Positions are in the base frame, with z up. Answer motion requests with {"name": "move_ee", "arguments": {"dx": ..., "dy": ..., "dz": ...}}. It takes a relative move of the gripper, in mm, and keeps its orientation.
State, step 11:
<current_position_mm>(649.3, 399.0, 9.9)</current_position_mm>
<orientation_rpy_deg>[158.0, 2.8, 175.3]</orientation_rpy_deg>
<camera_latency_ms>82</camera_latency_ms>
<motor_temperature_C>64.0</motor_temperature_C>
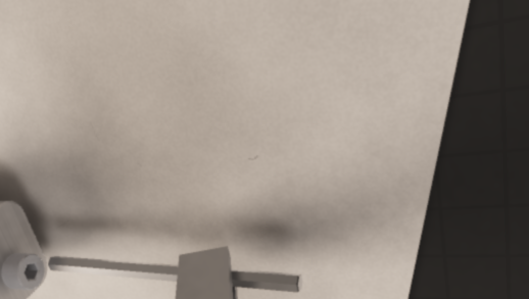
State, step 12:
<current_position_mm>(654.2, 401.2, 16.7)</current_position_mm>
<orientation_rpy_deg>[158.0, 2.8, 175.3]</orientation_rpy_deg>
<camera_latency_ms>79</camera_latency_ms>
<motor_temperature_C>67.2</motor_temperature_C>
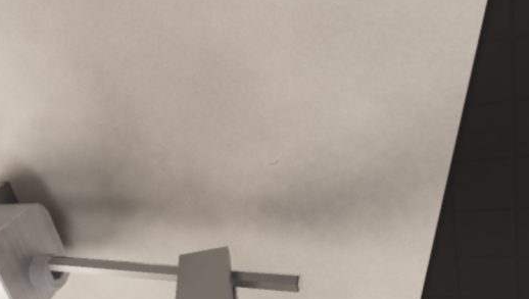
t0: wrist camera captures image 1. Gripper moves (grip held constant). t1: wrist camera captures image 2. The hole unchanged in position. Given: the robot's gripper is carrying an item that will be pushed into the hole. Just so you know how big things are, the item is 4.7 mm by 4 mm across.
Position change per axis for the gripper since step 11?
(4.9, 2.2, 6.8)
